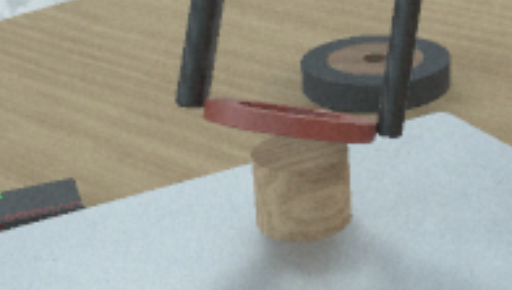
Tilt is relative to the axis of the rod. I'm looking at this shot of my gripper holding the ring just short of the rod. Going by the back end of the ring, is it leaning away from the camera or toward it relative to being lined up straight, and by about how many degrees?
Away from the camera, 18°
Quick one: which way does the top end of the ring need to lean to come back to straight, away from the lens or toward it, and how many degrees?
Toward the lens, 18°
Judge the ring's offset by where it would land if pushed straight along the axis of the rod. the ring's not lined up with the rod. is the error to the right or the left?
to the left
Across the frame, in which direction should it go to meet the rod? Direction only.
right
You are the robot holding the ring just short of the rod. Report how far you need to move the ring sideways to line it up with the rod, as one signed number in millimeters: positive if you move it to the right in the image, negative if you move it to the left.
+2.0 mm
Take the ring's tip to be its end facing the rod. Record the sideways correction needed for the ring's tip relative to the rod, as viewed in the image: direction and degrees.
Right, 12°
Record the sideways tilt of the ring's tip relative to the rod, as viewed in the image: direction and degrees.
Left, 12°
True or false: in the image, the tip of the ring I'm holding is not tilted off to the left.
False
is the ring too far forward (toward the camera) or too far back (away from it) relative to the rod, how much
too far forward, 5.8 mm
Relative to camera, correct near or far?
Far
